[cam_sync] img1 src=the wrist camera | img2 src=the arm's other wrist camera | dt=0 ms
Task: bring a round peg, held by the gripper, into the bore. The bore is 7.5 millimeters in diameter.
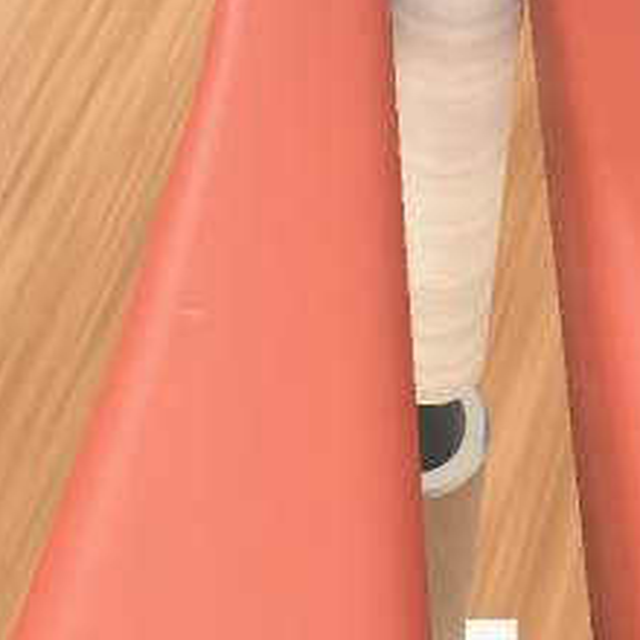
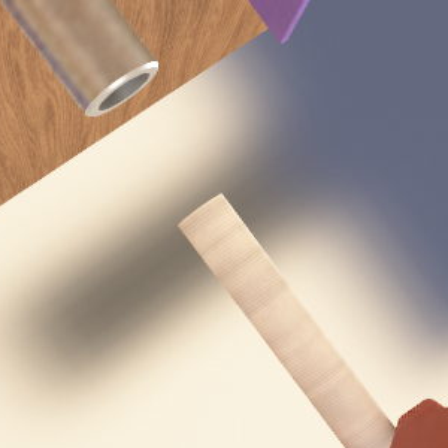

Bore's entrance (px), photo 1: (409, 420)
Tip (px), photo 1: (429, 353)
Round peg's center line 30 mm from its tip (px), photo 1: (448, 55)
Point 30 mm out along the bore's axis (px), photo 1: (422, 177)
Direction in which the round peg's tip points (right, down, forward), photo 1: [0.03, 0.63, 0.78]
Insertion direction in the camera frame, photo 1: [0.03, 0.63, 0.78]
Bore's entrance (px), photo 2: (124, 91)
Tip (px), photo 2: (199, 209)
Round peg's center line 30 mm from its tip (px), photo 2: (349, 410)
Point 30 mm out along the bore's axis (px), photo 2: (275, 294)
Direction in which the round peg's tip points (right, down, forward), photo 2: [-0.58, -0.80, -0.14]
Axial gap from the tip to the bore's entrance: 16.6 mm
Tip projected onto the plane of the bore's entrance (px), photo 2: (112, 92)
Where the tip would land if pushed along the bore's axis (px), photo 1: (421, 473)
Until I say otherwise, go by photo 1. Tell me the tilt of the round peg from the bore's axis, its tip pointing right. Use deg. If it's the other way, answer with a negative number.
0.0
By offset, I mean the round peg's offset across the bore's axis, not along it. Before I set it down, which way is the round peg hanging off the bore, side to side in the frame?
Right
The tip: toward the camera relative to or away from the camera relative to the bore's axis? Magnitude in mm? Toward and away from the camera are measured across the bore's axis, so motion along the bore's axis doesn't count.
Toward, 3.6 mm
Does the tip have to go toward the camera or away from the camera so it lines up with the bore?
Away
